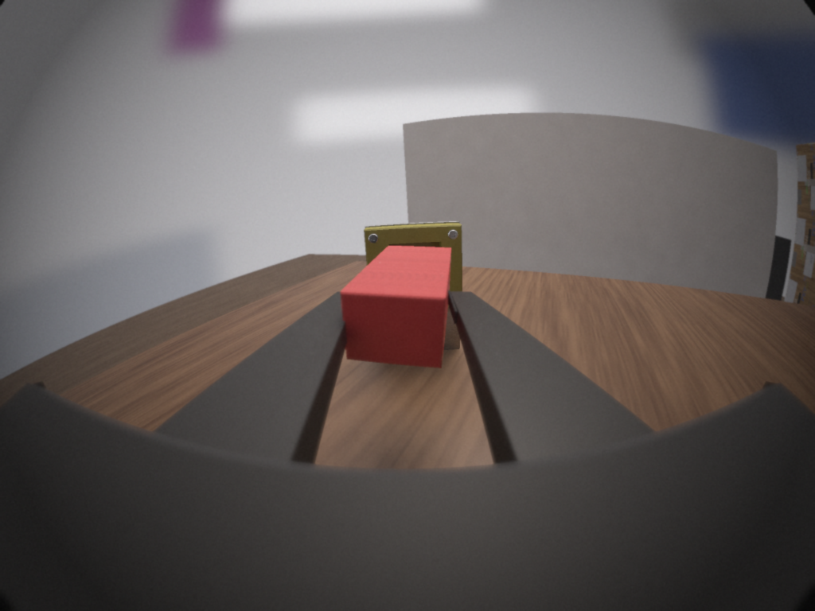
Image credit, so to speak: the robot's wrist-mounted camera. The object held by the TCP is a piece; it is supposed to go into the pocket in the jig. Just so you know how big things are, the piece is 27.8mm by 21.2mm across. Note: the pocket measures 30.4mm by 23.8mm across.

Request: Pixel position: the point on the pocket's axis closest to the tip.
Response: (419, 282)

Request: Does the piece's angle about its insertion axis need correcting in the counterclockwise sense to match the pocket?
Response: Yes.

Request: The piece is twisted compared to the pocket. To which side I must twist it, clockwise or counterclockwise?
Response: Counterclockwise

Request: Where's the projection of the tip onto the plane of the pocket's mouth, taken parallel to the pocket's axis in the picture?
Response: (416, 252)

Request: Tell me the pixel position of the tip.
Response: (419, 269)

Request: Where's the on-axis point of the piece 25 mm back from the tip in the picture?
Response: (411, 287)

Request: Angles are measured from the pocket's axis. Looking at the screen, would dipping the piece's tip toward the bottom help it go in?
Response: Yes

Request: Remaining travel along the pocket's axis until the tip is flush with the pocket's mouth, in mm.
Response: Unclear from nearly end-on: probably 40 to 59 mm. A side view would help.

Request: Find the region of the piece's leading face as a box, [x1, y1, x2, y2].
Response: [389, 246, 450, 292]

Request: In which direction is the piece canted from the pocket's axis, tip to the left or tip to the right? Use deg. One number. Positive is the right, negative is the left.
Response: 9

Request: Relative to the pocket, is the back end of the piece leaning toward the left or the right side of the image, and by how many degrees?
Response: Toward the left side, 9 degrees

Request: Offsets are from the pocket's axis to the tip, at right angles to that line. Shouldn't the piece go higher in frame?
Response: No

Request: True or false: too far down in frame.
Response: False
